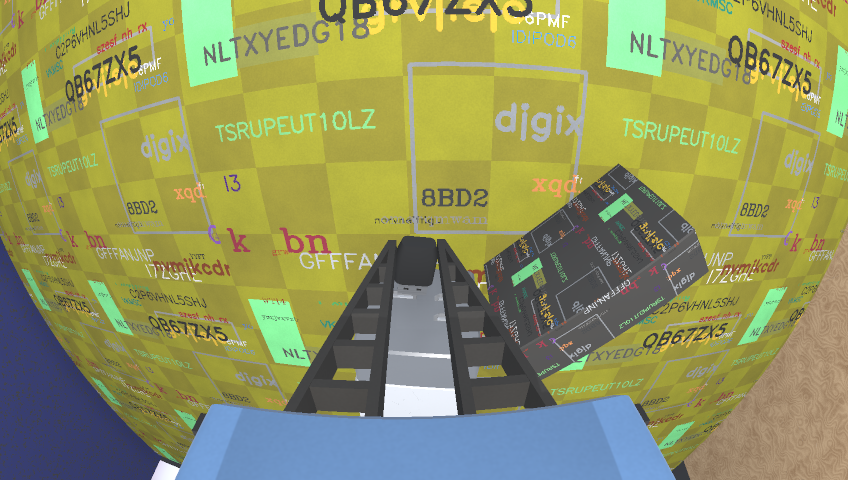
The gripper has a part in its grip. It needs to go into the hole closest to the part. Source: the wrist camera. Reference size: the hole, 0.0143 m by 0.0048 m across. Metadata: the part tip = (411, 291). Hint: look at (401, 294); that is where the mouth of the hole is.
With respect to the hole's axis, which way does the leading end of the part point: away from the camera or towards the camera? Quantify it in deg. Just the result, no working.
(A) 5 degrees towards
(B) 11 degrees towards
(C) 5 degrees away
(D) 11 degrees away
D

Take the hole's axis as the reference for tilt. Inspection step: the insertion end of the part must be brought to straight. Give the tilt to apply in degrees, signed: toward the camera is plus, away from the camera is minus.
11°

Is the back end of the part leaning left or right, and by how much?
Right, 4°

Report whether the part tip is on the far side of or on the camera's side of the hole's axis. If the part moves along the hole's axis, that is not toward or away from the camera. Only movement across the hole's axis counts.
Far side

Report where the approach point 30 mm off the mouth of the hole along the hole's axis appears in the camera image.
(402, 242)

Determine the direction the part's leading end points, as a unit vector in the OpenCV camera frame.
[-0.12, 0.74, 0.66]

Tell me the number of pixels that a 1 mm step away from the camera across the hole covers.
1.3

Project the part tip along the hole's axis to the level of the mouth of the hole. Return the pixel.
(411, 292)
